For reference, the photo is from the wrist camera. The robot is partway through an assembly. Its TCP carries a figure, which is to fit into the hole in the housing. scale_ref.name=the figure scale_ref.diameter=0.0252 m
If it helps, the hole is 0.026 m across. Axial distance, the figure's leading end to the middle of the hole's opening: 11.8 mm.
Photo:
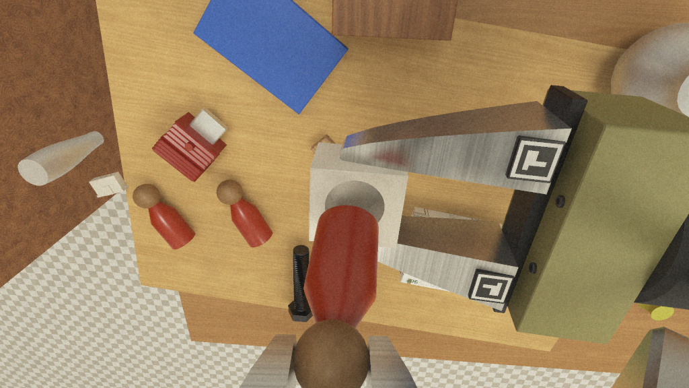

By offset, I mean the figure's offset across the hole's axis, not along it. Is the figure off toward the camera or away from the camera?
away from the camera

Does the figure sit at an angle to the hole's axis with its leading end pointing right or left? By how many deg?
2° right

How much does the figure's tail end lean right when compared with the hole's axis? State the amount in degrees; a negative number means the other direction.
-2

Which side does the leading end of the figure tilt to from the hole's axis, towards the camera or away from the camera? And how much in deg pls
12° towards

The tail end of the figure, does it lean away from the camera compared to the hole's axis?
Yes
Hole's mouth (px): (354, 207)
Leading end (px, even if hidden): (348, 227)
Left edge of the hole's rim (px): (324, 205)
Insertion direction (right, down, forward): [0.05, -0.49, 0.87]
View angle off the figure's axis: 46°
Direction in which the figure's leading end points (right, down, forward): [0.10, -0.65, 0.75]
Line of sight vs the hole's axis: 31°
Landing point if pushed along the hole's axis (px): (349, 211)
